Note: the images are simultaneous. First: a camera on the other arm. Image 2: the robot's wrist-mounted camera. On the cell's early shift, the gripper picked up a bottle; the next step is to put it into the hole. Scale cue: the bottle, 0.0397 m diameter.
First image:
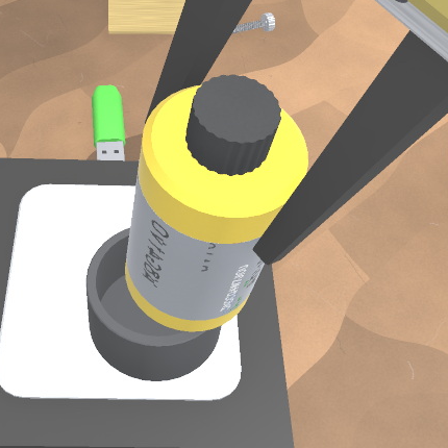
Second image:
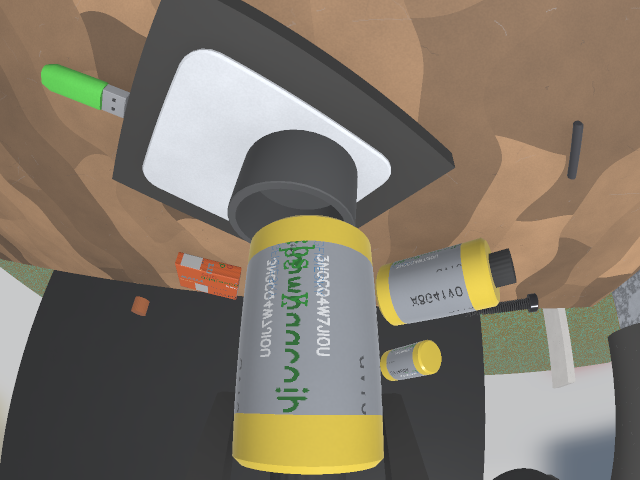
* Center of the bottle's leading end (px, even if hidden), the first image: (187, 274)
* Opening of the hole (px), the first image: (157, 280)
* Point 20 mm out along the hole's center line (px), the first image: (160, 245)
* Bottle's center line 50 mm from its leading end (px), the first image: (214, 184)
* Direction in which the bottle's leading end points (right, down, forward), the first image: [-0.10, 0.55, 0.83]
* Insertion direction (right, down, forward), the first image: [-0.04, 0.62, 0.78]
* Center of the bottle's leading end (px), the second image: (310, 247)
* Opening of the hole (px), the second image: (289, 226)
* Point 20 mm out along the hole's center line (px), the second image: (280, 275)
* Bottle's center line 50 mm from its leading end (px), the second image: (308, 403)
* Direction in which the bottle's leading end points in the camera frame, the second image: [0.00, -0.84, 0.54]
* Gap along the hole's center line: 0.011 m
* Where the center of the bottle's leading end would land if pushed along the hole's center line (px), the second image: (314, 221)
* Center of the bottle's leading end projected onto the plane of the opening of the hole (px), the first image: (185, 292)
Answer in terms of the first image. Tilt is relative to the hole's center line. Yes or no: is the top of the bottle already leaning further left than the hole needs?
no
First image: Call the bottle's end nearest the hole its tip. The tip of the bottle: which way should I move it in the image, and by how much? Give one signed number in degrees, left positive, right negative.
-4.1°
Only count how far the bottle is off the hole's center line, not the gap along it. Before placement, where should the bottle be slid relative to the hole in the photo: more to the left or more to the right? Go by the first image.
It should be slid more to the left.
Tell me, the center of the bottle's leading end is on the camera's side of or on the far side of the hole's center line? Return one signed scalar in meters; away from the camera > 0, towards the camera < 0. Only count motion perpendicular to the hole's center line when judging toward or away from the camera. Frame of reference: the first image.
-0.004
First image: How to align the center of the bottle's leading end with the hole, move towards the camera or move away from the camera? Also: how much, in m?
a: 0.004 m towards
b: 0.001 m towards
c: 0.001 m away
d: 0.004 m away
d
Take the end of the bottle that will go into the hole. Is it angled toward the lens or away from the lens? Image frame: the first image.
Away from the lens
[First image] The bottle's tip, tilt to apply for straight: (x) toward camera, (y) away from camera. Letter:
x
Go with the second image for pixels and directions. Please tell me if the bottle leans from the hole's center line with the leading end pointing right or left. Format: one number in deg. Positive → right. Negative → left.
-6.0
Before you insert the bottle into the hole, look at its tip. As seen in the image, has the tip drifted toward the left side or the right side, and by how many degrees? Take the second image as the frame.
The left side, 6.0 degrees
